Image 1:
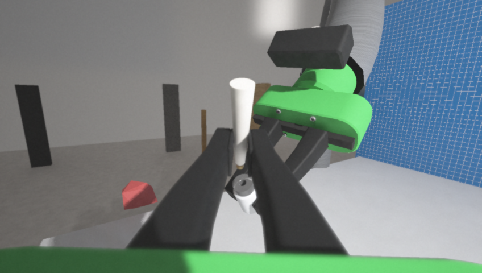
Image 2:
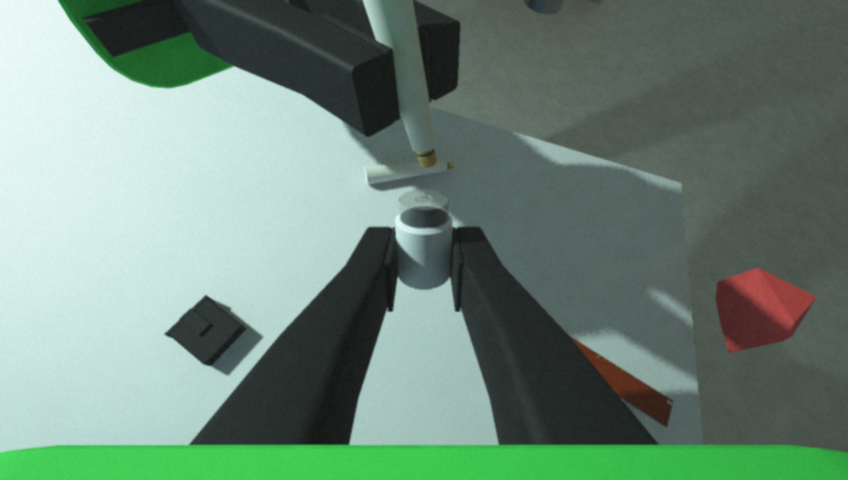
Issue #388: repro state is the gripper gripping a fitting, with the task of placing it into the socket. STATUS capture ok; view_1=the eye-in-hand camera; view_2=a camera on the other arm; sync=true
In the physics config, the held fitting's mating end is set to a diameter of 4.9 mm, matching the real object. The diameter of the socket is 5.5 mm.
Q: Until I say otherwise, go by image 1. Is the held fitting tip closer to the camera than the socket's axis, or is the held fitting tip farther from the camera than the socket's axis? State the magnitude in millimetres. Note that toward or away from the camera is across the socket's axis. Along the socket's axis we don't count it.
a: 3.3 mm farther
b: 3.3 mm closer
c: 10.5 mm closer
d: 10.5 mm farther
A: a
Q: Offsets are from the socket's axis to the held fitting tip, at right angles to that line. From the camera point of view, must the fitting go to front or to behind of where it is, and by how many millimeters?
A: To front, 3.3 mm
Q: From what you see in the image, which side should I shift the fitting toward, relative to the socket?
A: The left
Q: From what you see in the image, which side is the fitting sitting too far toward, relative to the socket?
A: The right
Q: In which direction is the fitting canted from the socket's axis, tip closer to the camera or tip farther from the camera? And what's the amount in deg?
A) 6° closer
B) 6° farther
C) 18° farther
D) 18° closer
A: B
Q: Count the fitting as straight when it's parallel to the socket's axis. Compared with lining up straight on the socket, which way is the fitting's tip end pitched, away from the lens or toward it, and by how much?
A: Away from the lens, 6°
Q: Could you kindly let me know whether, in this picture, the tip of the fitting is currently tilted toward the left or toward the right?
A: The tip is tilted toward the left.
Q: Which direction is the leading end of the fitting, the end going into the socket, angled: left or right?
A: left
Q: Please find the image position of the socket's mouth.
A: [242, 182]
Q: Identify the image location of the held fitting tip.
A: [239, 166]
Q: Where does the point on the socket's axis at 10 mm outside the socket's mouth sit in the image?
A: [238, 174]
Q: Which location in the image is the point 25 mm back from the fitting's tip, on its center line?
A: [240, 140]
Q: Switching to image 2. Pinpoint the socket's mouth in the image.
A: [424, 198]
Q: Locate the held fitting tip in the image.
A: [428, 163]
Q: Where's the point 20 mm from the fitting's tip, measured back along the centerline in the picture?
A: [410, 91]
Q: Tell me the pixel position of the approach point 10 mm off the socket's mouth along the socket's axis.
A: [424, 167]
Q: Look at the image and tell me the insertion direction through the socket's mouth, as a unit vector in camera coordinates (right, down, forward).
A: [0.00, 0.86, 0.52]
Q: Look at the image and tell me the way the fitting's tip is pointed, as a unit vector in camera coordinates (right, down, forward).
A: [0.23, 0.73, 0.65]
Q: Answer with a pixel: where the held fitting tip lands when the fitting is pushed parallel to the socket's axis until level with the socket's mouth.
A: [428, 204]
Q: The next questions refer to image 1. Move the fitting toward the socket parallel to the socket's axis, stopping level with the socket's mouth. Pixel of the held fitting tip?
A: [244, 177]
